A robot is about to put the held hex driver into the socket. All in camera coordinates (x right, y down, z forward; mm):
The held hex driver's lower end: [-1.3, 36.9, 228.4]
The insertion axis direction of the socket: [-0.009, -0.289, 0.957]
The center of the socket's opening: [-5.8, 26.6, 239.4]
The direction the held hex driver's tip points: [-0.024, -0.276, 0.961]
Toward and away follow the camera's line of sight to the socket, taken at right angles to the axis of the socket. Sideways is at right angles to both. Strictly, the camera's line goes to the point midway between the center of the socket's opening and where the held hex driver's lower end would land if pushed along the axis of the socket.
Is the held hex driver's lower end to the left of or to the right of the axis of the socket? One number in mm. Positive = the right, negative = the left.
5

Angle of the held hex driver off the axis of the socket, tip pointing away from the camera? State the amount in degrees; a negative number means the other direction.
0.8

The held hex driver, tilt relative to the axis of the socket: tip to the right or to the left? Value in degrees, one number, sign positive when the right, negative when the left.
-0.9

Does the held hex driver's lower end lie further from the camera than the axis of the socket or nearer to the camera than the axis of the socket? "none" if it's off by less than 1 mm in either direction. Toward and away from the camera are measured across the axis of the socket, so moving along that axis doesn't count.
further
